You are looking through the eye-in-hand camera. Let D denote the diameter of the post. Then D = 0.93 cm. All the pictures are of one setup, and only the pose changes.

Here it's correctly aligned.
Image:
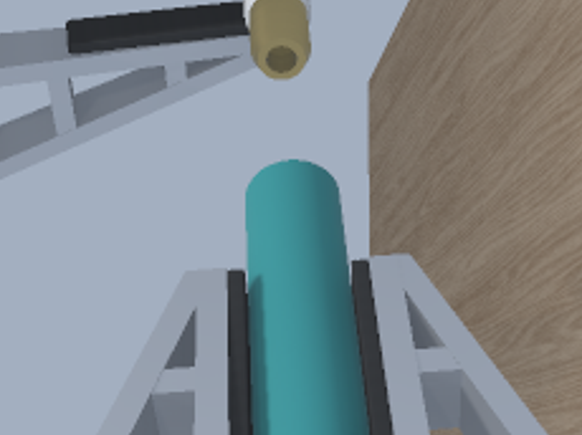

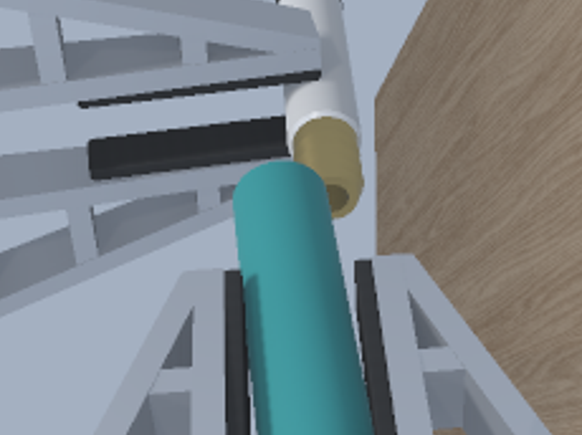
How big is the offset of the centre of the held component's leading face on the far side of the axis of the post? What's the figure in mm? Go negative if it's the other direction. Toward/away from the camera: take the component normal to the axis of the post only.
-3.4

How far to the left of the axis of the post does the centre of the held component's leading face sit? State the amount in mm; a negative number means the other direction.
6.7
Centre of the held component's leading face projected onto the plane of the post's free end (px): [278, 182]
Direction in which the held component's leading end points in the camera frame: [-0.11, -0.66, 0.74]
